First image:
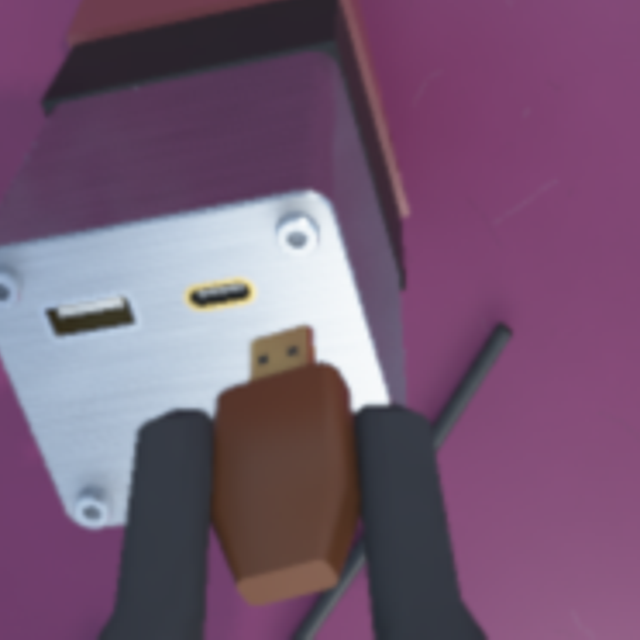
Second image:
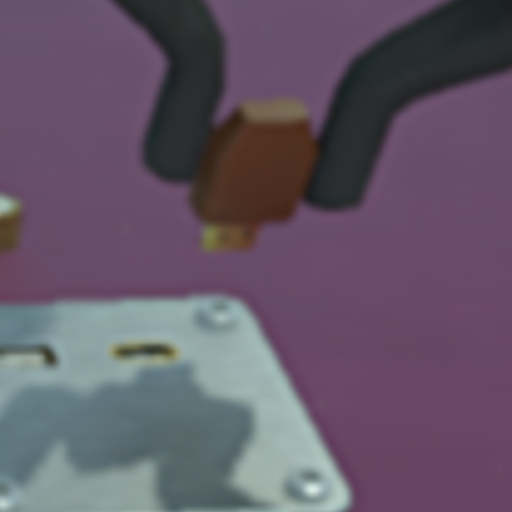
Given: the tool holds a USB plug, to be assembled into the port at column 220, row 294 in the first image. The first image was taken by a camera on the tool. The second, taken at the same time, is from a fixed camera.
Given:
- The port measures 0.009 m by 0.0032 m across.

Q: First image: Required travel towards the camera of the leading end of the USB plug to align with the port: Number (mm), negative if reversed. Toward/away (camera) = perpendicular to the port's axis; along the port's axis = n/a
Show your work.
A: The first image: tip at x=281, y=336, port at x=220, y=294
The second image: tip at x=226, y=246, port at x=144, y=352
Let g be the gap along the axis, d the offset away from the first image's camera, and s the offset to the right in the first image
s ≈ 8.6 mm
In the first image it looks 3.1 mm out along the axis: 0.69 g + 0.72 d - 0.03 s = 3.1
In the second image it looks 17.3 mm out along the axis: 0.83 g - 0.56 d - 0.01 s = 17.3
Solving: g = 14.6 mm, d = -9.4 mm
So: -9.4
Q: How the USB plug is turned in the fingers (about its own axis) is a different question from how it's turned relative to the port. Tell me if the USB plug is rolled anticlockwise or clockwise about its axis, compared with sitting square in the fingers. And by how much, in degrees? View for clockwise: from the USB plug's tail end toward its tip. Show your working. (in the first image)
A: Across its tip, its midline runs from x=250, y=345 to x=313, y=327
Square in the fingers, that would run from x=247, y=337 to x=315, y=335
So it's rolled about 20° anticlockwise
So: 20° anticlockwise
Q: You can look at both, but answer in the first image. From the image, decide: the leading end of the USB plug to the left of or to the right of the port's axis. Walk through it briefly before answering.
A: Tip at x=281, y=336, port at x=220, y=294
Gap along the axis ≈ 14.6 mm
Pushed straight in, it lands at x=289, y=248
Its miss has a component of 62.8 px to the right
Scale that way ≈ 7.28 px/mm
Offset = 62.8 / 7.28 = 8.6 mm
So: Right
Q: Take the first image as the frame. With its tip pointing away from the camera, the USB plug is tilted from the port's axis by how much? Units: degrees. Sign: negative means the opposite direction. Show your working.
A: Tip at x=281, y=336
20 mm back along its center line: x=285, y=518
If it were straight, that would be at x=266, y=500
The difference has a component of 16.3 px further from the camera
At about 7.59 px/mm, that's 16.3 / 7.59 = 2.1 mm
Its tail end leans asin(2.1 / 20) = 6° that way, so its tip points nearer to the camera
So: -6
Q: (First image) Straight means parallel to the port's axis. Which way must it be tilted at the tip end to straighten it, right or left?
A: right
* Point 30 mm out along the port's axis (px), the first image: x=180, y=510
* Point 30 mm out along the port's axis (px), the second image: x=175, y=179
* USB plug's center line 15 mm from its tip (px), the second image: x=254, y=167
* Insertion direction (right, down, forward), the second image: [-0.02, 0.84, 0.55]
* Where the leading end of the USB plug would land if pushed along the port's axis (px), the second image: x=211, y=328
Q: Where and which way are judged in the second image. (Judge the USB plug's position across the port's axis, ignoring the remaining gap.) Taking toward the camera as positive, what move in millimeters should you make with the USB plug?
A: 9.4 mm
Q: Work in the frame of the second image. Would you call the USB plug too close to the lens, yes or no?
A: No
